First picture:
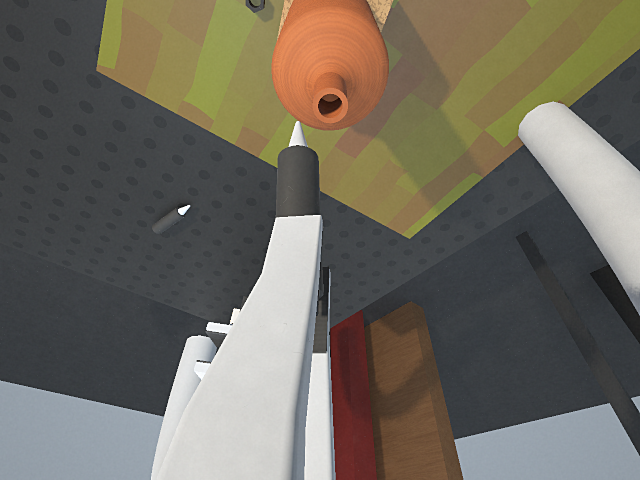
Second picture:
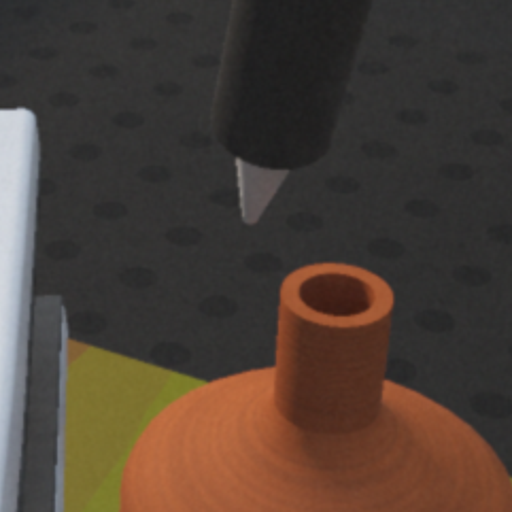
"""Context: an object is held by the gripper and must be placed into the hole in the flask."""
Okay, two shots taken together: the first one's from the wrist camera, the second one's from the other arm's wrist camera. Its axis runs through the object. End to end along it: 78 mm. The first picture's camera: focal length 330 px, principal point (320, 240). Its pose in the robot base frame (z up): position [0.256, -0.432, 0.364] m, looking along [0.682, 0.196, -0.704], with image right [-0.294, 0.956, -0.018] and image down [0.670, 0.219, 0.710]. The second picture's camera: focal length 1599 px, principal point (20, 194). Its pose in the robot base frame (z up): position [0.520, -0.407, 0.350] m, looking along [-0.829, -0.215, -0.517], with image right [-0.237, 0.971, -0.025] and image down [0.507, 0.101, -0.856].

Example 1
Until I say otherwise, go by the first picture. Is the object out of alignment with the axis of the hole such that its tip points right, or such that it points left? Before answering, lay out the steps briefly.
Tip at (298, 122)
30 mm back along its center line: (298, 179)
If it were straight, that would be at (292, 160)
The difference has a component of 5.6 px right
At about 2.61 px/mm, that's 5.6 / 2.61 = 2.1 mm
Its rear end leans asin(2.1 / 30) = 4° that way, so its tip points left
Answer: left

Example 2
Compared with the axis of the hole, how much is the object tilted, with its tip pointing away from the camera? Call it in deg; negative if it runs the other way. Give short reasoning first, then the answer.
If it were straight, the object would be seen about 26° from end-on
It's seen about 44° from end-on
Its rear end leans 44 - 26 = 18° away from the camera, so its tip points towards the camera
Answer: -18

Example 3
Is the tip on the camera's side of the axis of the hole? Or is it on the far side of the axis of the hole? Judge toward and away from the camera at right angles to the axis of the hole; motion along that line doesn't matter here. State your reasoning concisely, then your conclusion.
The first picture: tip at (298, 122), hole at (330, 106)
The second picture: tip at (249, 218), hole at (336, 294)
Let g be the gap along the axis, d the offset away from the first picture's camera, and s the offset to the right in the first picture
s ≈ -13.9 mm
In the first picture it looks 6.4 mm out along the axis: 0.39 g + 0.91 d + 0.1 s = 6.4
In the second picture it looks 9.6 mm out along the axis: 0.83 g - 0.55 d + 0.11 s = 9.6
Solving: g = 14.9 mm, d = 2.2 mm
Answer: far side

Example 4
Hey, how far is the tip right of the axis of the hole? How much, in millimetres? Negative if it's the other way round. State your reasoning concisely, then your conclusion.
Tip at (298, 122), hole at (330, 106)
Gap along the axis ≈ 14.9 mm
Pushed straight in, it lands at (300, 108)
Its miss has a component of 29.9 px left
Scale that way ≈ 2.15 px/mm
Offset = 29.9 / 2.15 = 13.9 mm
Answer: -13.9
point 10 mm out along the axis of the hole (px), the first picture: (330, 115)
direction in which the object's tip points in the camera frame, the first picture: [-0.03, -0.90, 0.44]
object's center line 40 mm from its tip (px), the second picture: (298, 15)
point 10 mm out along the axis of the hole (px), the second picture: (342, 238)
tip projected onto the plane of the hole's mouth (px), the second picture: (245, 303)
